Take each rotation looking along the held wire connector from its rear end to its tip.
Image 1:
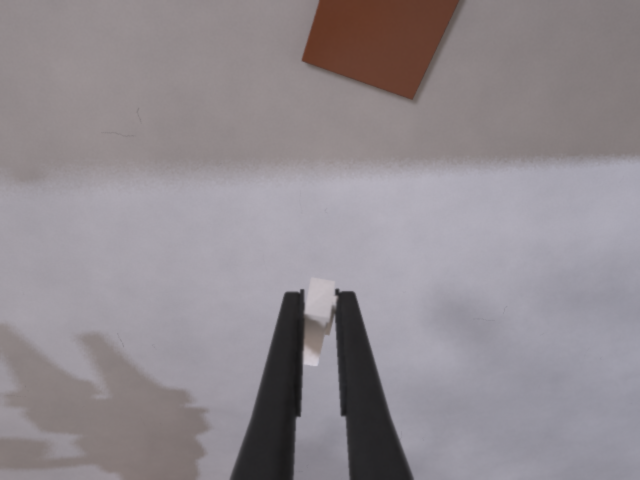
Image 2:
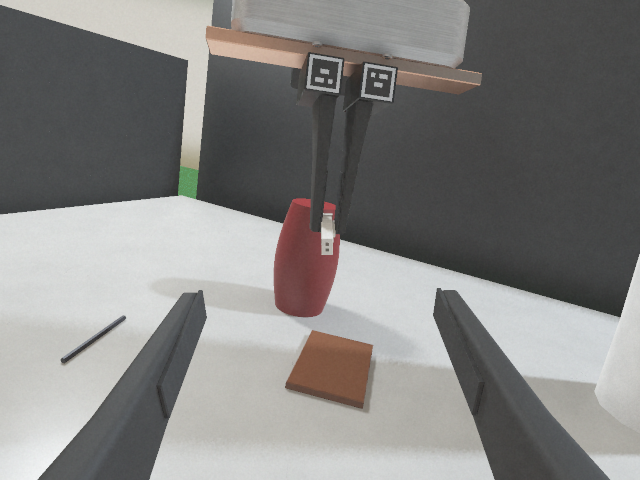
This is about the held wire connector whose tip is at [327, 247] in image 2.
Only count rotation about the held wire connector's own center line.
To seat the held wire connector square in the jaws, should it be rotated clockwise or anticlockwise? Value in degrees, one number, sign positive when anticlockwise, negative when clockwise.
8
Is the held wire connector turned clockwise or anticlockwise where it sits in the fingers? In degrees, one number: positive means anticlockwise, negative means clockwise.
-8
